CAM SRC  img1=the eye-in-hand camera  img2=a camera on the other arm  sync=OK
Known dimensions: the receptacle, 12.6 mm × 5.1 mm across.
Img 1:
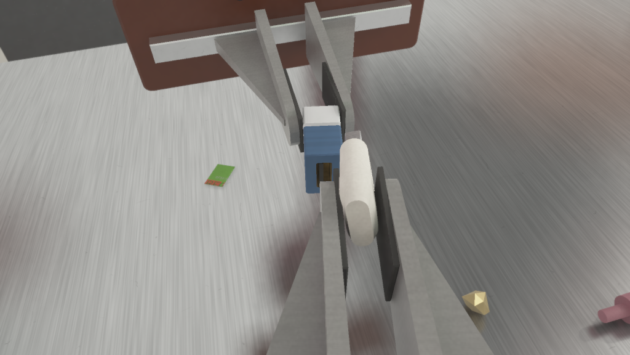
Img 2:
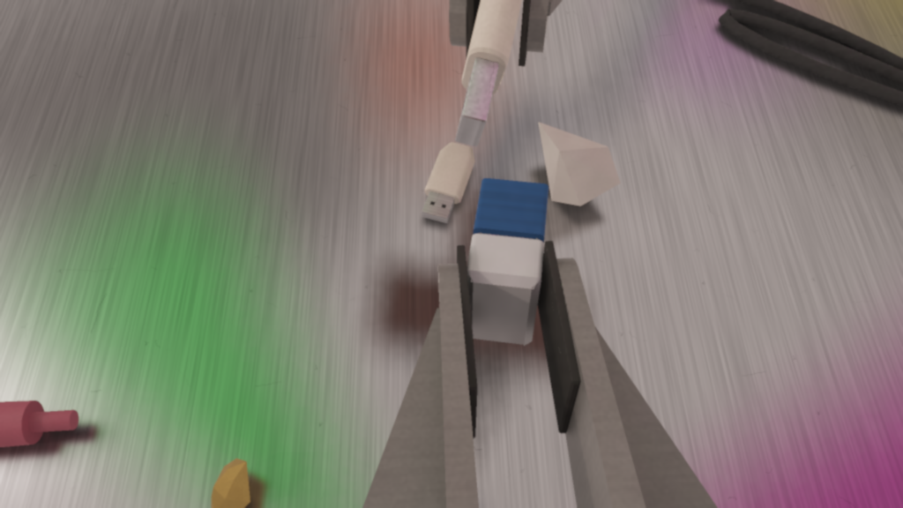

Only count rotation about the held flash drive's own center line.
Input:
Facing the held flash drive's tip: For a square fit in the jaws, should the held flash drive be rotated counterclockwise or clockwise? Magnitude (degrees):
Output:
counterclockwise, 10 deg

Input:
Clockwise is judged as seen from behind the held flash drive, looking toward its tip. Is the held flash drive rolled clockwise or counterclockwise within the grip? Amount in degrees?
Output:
counterclockwise, 10 deg
